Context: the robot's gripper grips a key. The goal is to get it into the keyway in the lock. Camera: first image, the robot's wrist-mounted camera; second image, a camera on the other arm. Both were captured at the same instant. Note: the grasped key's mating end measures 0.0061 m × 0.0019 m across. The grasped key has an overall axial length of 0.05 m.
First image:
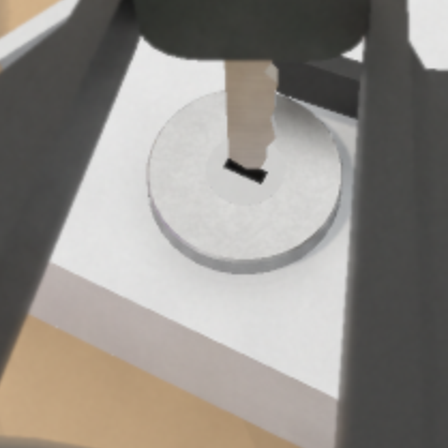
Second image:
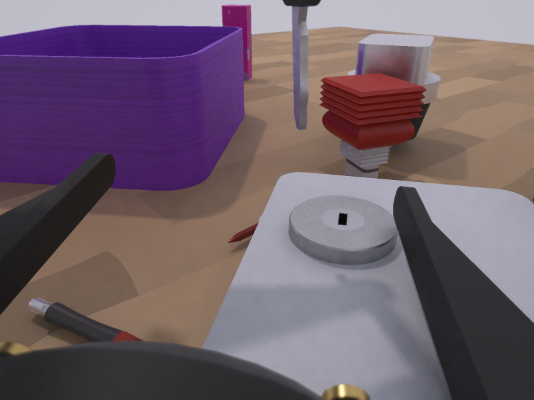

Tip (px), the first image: [253, 161]
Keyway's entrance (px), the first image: [245, 169]
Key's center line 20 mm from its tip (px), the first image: [253, 81]
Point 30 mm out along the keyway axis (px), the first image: [248, 61]
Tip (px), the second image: [301, 128]
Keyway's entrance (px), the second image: [342, 219]
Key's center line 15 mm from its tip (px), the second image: [300, 63]
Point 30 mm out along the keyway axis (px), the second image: [353, 114]
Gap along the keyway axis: 27.6 mm
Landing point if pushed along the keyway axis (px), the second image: [297, 226]
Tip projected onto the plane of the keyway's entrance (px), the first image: [249, 252]
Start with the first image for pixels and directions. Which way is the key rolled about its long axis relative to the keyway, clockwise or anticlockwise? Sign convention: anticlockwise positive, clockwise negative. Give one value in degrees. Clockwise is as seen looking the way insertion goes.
25
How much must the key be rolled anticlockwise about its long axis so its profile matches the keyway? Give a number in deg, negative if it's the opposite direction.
-25
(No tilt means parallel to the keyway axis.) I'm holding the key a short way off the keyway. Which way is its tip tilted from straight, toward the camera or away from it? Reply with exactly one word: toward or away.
away
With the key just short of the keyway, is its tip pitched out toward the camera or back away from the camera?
Back away from the camera
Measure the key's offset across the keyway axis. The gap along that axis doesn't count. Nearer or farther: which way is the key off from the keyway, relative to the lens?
Nearer
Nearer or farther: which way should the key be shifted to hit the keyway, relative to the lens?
Farther
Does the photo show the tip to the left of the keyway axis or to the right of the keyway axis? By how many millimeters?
Right, 1.1 mm
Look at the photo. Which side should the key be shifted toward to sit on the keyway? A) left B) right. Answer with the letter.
A
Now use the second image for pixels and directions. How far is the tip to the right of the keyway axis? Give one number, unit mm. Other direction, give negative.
-12.3
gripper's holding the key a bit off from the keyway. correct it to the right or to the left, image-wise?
to the right
